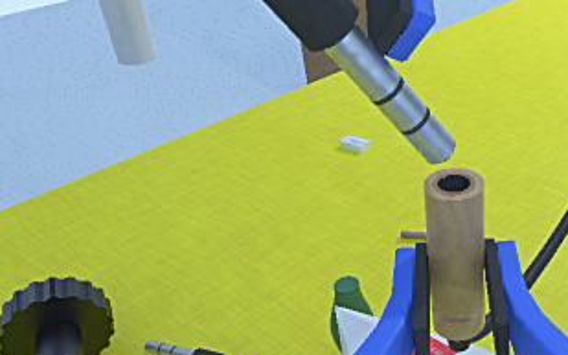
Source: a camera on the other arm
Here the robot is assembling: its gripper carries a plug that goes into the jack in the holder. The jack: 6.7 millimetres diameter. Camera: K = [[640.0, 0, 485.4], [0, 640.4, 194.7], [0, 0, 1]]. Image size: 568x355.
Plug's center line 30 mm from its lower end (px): (333, 29)
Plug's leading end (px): (443, 153)
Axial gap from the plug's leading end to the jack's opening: 11 mm
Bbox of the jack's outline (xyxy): [437, 174, 470, 192]
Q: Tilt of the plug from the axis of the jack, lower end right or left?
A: Right
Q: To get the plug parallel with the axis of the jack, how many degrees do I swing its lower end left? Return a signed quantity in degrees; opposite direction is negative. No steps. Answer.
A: 31.6
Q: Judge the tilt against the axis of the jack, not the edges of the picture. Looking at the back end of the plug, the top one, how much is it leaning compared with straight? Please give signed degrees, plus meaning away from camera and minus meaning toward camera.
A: -11.4°
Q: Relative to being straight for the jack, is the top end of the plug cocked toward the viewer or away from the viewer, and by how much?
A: Toward the viewer, 11.4°
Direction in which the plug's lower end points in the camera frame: [0.51, 0.58, 0.63]
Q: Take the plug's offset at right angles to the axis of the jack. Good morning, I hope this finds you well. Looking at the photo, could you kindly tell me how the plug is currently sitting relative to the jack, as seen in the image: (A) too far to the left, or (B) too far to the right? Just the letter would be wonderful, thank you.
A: A
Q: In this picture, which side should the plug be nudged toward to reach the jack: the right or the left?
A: It should be nudged toward the right.
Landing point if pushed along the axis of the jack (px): (446, 206)
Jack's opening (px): (453, 183)
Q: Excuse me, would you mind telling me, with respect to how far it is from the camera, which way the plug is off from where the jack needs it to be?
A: Too near the camera
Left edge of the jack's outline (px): (437, 184)
